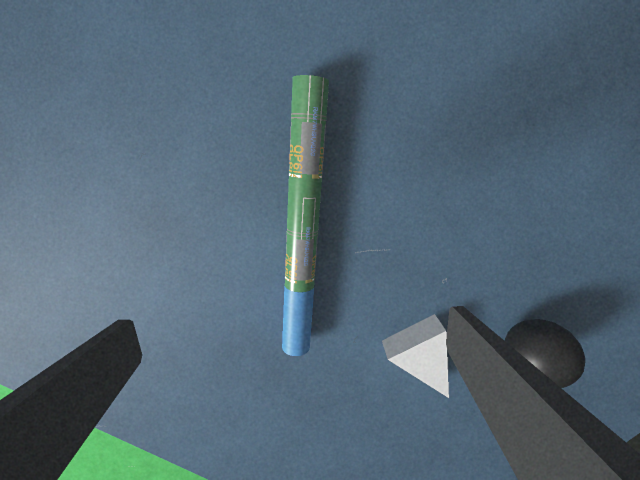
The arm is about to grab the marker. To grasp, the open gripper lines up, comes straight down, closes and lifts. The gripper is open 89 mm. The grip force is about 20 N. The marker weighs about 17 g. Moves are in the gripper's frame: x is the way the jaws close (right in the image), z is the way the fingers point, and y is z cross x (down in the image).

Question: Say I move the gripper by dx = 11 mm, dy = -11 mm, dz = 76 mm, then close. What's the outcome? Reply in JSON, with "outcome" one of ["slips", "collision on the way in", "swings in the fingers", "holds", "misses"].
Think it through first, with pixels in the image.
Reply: Open fingertips: (238, 227) and (409, 220)
Their height above the table: 5 mm
Way in: clear.
The fingers overlap it by 11 mm from their tips.
Width at the pads: 16 mm
Once gripped, the pads press on it head-on.
Weight: about 17 g
Center of mass: (302, 233), 3 mm horizontally from the middle of where it's gripped
The pads can hold that.
Answer: {"outcome": "holds"}
